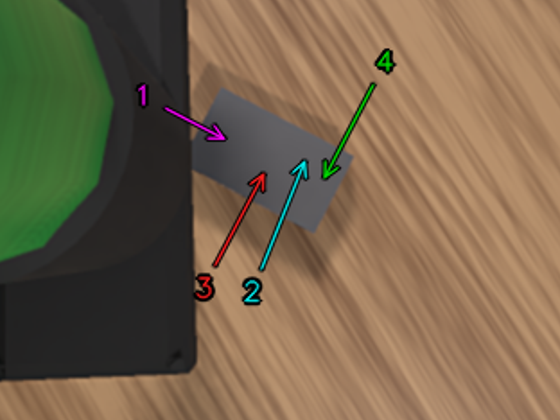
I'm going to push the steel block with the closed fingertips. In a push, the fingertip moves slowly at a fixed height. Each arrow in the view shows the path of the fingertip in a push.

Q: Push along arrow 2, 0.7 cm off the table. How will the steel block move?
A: It slides, and turns counterclockwise by about 45° (seen from above).
